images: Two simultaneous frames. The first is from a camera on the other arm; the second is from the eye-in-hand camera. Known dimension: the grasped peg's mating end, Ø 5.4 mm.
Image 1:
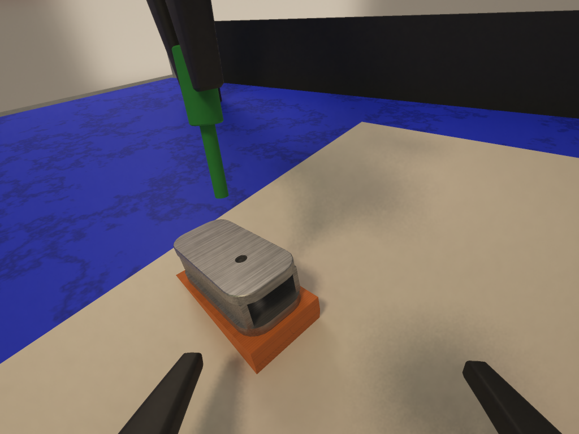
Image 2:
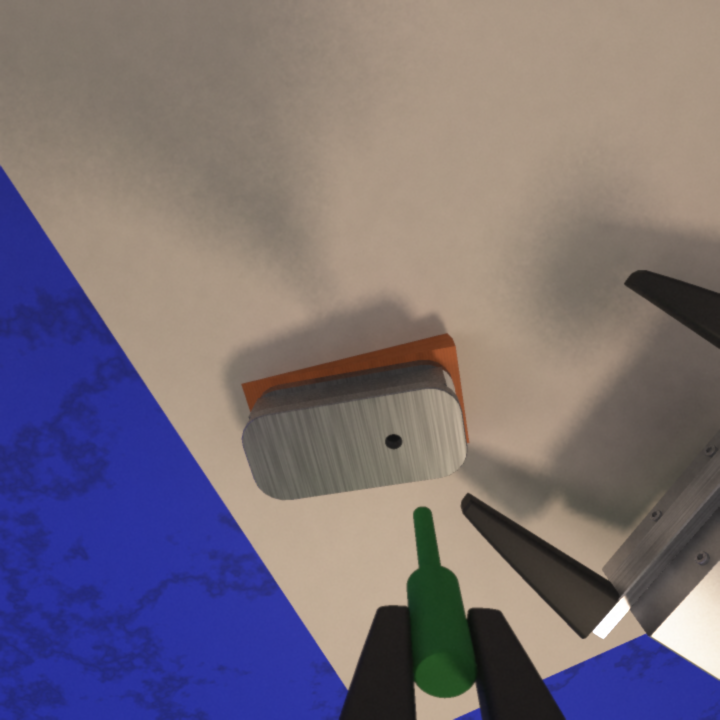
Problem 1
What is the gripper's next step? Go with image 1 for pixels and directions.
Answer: Swing the grasped peg's back end 5 deg left, pivoting on its tip. Shift the grasped peg 7 mm away from the camera. Then push it straight in.
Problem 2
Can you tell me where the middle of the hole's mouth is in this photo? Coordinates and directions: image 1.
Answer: (241, 258)
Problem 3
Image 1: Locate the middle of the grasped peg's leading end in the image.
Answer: (221, 196)
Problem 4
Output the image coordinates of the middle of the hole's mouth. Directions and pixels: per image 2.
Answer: (393, 441)
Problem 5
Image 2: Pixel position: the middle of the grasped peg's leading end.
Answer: (422, 514)
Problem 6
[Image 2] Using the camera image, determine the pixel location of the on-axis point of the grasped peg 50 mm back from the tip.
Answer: (445, 673)
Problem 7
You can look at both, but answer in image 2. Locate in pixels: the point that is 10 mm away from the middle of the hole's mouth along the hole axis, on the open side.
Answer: (394, 457)
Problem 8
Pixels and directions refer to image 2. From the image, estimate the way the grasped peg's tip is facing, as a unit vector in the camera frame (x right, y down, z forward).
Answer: [0.03, -0.30, 0.95]
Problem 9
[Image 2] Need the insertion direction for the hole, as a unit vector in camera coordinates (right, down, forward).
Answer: [0.04, -0.39, 0.92]
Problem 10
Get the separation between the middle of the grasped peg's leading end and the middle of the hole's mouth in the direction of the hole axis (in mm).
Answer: 36 mm
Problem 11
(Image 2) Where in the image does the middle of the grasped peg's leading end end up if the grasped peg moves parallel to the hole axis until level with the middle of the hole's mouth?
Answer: (414, 445)
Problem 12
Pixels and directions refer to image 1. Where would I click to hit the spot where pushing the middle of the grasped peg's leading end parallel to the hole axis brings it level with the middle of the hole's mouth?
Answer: (244, 267)
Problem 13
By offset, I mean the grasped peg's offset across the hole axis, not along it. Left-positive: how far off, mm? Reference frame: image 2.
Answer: -7 mm
